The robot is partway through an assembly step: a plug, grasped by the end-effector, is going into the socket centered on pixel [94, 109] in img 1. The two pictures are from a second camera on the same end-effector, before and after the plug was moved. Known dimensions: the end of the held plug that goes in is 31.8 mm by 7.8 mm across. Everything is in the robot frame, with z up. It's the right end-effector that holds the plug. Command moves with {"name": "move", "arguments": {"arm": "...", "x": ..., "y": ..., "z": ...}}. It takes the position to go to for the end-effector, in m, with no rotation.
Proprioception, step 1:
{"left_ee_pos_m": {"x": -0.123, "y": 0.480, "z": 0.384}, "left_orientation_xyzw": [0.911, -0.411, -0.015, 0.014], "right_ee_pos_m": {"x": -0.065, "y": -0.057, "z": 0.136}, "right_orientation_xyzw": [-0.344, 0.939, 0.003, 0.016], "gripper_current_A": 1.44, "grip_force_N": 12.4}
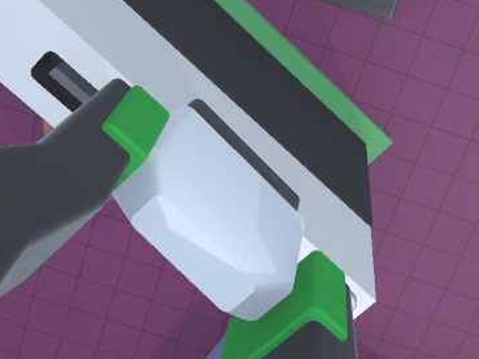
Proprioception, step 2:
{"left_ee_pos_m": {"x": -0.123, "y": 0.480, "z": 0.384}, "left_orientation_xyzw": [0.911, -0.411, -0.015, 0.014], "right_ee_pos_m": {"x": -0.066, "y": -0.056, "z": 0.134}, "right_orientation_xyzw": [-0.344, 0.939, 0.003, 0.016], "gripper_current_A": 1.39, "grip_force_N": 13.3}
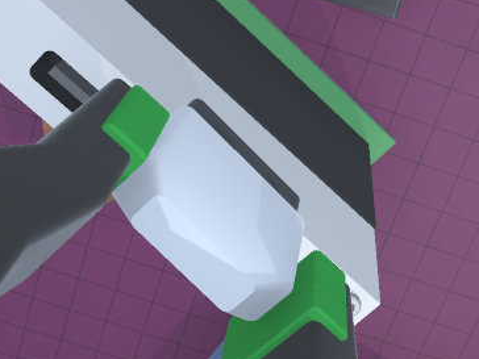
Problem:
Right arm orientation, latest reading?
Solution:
[-0.344, 0.939, 0.003, 0.016]
